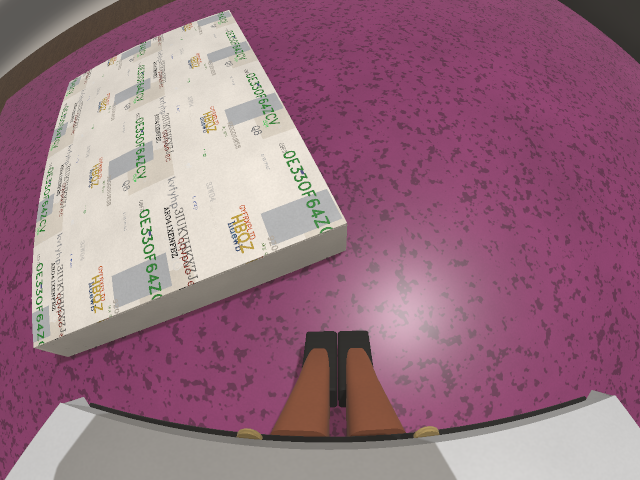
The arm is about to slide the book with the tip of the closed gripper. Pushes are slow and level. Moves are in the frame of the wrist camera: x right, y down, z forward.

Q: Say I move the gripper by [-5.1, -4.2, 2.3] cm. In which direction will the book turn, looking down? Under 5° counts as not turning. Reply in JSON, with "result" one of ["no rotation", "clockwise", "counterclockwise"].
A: {"result": "no rotation"}

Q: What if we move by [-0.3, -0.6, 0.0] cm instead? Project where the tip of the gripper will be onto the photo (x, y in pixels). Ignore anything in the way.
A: [327, 323]

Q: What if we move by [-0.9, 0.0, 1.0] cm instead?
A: [312, 331]
